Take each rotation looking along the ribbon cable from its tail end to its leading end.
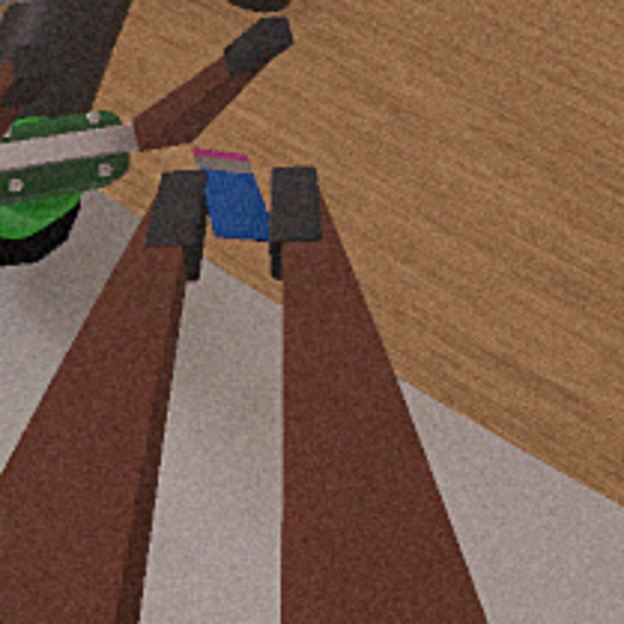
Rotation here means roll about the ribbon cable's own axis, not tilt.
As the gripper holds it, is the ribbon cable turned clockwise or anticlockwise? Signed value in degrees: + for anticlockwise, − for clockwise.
-14
